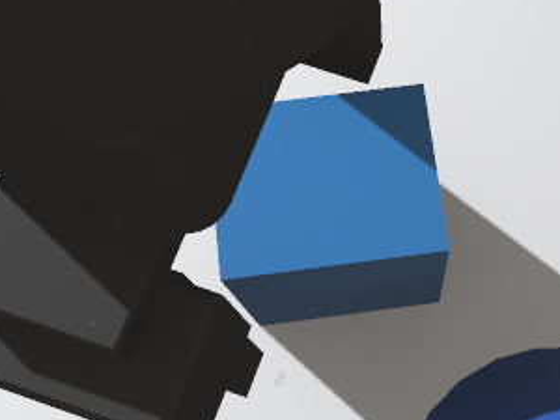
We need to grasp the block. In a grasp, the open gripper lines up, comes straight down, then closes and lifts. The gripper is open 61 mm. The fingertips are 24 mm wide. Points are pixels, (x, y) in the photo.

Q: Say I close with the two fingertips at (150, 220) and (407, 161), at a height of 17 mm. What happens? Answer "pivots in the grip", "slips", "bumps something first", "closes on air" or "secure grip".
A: bumps something first
